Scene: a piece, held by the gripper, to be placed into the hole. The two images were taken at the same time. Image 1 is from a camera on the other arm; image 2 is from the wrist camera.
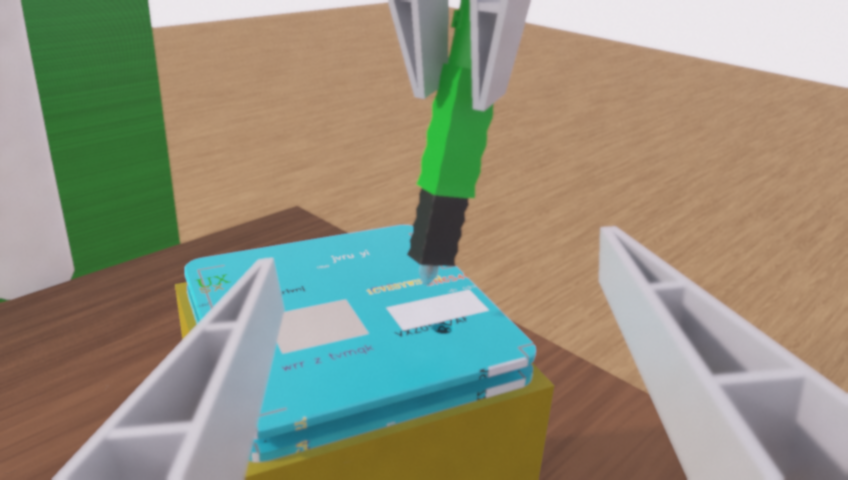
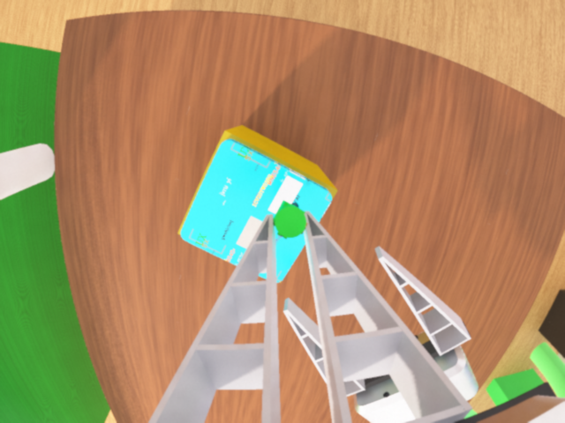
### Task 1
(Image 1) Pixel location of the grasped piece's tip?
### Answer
(425, 284)
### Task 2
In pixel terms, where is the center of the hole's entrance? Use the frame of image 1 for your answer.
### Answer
(442, 327)
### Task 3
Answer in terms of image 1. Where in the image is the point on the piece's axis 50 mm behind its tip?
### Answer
(465, 96)
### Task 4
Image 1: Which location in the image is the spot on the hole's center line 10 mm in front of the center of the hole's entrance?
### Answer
(445, 295)
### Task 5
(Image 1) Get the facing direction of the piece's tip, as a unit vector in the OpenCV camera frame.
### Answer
[-0.20, 0.95, 0.25]
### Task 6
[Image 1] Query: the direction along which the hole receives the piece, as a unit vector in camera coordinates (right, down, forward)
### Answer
[-0.05, 0.89, 0.46]
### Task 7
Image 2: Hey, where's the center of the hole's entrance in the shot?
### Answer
(294, 206)
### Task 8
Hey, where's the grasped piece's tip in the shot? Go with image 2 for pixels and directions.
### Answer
(285, 211)
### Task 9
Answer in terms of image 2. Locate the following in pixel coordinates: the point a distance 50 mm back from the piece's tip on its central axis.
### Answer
(288, 217)
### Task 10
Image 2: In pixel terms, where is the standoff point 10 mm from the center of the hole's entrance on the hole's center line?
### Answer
(295, 211)
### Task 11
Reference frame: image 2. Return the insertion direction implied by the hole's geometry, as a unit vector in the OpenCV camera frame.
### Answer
[-0.02, -0.32, 0.95]
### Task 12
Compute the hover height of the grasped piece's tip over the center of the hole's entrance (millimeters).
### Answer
10.9 mm
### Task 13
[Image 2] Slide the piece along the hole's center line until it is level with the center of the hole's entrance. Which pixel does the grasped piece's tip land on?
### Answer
(284, 206)
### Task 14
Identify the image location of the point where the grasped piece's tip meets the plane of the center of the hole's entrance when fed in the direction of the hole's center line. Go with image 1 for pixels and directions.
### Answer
(424, 318)
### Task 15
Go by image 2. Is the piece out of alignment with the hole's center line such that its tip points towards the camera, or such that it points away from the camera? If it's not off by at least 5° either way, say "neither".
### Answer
away
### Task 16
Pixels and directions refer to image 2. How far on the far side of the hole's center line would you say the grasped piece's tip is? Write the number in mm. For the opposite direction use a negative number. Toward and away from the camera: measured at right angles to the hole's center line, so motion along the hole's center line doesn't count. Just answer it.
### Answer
-1.4
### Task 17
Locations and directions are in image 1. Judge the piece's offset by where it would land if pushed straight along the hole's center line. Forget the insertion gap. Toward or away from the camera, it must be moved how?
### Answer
Toward the camera
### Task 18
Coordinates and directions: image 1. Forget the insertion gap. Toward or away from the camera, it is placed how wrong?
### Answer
Too far away from the camera
